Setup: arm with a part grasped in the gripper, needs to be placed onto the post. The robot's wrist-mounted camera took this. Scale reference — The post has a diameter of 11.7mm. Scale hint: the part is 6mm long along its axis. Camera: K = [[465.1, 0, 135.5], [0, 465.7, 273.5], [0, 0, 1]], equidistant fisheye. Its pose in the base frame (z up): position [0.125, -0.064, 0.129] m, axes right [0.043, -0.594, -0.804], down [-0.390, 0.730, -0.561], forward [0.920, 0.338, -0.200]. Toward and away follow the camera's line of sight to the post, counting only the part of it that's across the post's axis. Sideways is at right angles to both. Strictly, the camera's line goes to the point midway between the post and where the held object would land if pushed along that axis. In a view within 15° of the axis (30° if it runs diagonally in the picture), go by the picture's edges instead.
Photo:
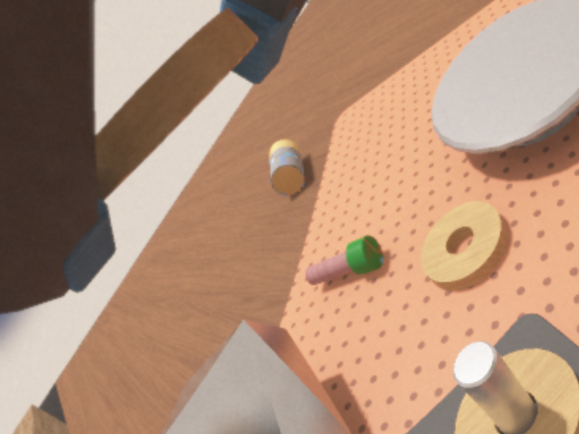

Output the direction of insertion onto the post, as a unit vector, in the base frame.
[0.00, 0.00, -1.00]

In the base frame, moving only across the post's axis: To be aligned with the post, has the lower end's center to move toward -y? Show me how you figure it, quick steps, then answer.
Move toward the bottom of the picture ≈ -5.6 mm, along [-0.01, 1.00, 0.00]
Move away from the viewer ≈ -1.3 mm, along [1.00, 0.01, 0.00]
y: -5.6 × 1.0 + -1.3 × 0.01 = -5.6 mm
=> Yes

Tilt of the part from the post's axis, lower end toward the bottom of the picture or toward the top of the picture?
Down

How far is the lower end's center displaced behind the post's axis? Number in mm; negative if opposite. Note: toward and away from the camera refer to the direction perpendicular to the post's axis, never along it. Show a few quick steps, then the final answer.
Lower end at (169, 125), post at (473, 362)
Gap along the axis ≈ 82.3 mm
Pushed straight on, it lands at (453, 377)
Its miss has a component of 4.2 px away from the viewer
Scale that way ≈ 3.23 px/mm
Offset = 4.2 / 3.23 = 1.3 mm
=> +1.3

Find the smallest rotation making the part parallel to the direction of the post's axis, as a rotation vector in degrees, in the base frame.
[-6, -2, 0]

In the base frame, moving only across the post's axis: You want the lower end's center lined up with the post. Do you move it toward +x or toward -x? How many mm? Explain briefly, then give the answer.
Move toward the bottom of the picture ≈ -5.6 mm, along [-0.01, 1.00, 0.00]
Move away from the viewer ≈ -1.3 mm, along [1.00, 0.01, 0.00]
x: -5.6 × -0.01 + -1.3 × 1.0 = -1.2 mm
=> -x, 1.2 mm

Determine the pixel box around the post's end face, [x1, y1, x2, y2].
[454, 342, 492, 383]

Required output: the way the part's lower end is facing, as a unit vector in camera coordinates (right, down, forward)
[0.73, 0.65, 0.20]

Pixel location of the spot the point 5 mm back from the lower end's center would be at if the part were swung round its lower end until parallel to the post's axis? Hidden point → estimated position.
(144, 106)
